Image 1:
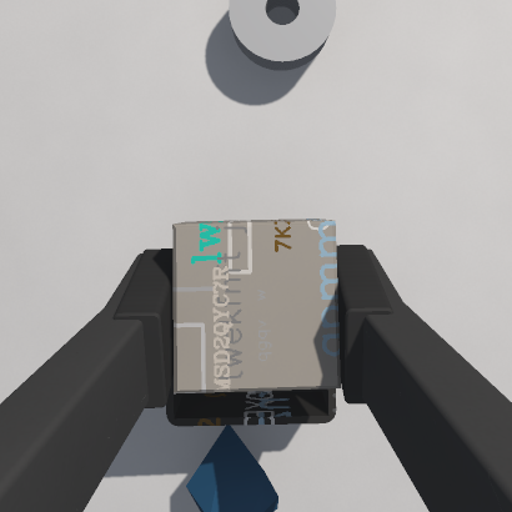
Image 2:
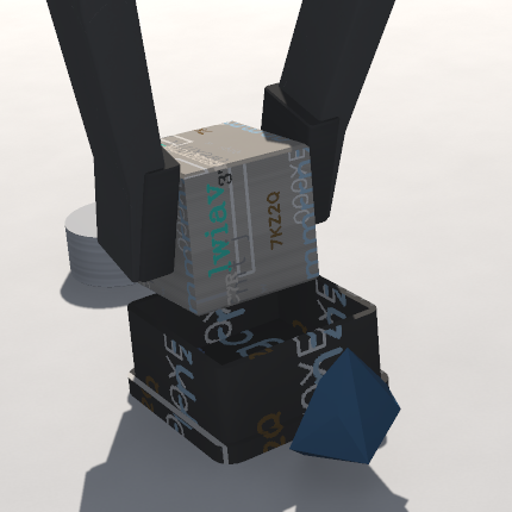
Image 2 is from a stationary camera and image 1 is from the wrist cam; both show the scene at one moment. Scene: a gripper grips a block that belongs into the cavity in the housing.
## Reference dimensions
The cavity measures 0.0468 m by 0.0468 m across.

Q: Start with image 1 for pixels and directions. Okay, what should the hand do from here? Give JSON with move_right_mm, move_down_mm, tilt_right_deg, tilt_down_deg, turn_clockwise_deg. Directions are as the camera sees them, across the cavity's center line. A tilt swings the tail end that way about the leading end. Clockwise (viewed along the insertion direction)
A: {"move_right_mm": -1.2, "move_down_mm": 16.4, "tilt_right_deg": -2, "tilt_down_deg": 4, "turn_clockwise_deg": 0}
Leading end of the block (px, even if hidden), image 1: (253, 285)
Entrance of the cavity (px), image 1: (249, 338)
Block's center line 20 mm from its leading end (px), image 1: (254, 294)
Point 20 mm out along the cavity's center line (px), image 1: (247, 359)
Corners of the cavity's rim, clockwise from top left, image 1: (171, 262), (324, 259), (328, 415), (173, 418)
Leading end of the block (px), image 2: (222, 279)
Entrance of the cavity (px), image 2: (249, 306)
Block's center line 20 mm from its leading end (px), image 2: (216, 212)
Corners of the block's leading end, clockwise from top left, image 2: (132, 280), (243, 247), (314, 279), (198, 316)
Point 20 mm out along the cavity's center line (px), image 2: (243, 239)
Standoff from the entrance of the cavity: 2.0 mm
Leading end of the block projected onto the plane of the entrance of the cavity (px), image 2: (223, 286)
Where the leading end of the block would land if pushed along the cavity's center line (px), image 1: (253, 284)
